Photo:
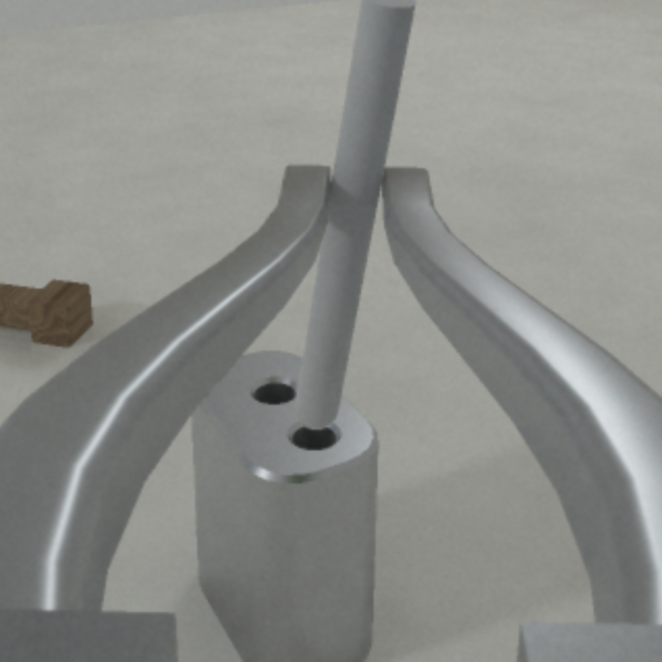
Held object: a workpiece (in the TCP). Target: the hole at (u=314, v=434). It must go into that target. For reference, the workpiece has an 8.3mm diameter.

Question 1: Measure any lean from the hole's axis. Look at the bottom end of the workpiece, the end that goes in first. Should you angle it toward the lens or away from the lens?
toward
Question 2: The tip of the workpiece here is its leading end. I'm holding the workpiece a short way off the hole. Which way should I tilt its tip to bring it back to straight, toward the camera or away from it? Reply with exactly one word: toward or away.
toward
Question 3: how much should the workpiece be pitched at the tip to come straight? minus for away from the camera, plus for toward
+7°
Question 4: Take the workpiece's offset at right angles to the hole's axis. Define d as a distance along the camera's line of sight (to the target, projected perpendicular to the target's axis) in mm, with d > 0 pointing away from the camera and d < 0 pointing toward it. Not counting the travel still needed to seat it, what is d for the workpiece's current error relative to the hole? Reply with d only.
-8.8
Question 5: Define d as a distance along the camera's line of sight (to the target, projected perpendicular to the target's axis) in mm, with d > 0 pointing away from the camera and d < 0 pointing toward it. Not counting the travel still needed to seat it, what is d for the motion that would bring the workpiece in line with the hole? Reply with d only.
8.8
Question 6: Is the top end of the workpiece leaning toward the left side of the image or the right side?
Right side
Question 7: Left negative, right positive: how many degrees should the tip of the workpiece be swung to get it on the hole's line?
8°
